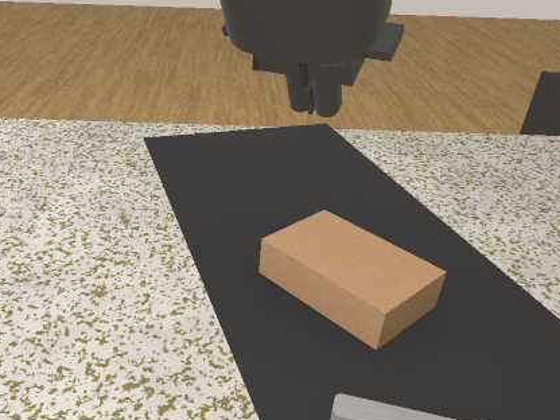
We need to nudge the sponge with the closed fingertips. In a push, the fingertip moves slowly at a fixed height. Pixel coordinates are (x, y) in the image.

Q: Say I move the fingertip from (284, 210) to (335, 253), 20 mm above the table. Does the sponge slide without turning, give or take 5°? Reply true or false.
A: true
